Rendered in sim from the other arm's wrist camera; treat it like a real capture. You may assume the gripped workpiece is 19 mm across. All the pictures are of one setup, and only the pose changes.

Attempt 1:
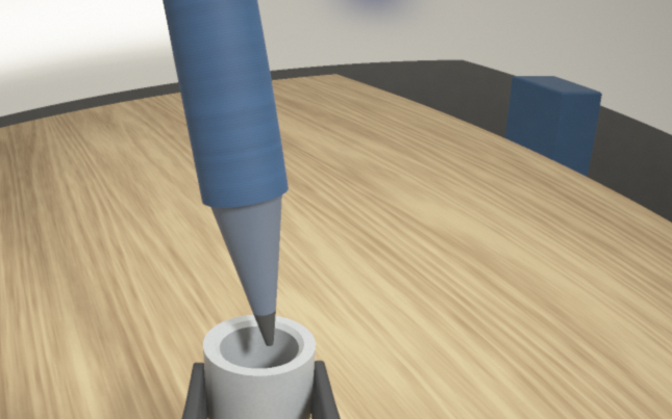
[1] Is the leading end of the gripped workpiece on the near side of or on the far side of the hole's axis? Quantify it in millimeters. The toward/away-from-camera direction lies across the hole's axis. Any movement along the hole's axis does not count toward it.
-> Near side, 1.2 mm

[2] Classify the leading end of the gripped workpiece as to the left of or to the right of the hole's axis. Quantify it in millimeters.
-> Right, 2.5 mm
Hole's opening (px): [259, 342]
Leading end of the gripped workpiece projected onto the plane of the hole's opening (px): [269, 345]

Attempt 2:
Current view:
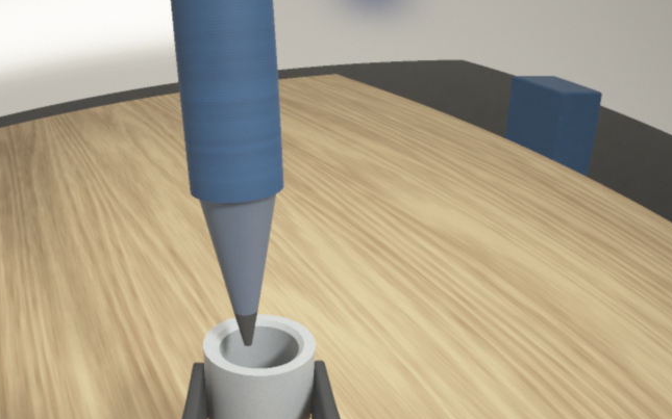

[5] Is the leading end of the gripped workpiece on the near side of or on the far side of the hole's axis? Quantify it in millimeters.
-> Near side, 6.4 mm

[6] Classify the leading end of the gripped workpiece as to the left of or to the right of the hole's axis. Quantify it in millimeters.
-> Left, 2.7 mm
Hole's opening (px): [259, 342]
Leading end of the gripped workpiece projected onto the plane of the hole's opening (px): [248, 357]

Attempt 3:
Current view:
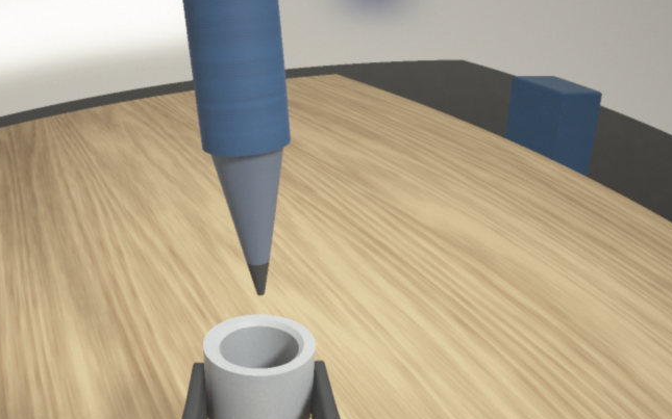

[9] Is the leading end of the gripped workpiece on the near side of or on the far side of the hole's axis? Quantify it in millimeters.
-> Far side, 4.9 mm

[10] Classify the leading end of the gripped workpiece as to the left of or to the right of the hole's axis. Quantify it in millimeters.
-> Right, 0.4 mm
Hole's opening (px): [259, 342]
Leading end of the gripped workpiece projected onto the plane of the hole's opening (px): [260, 331]
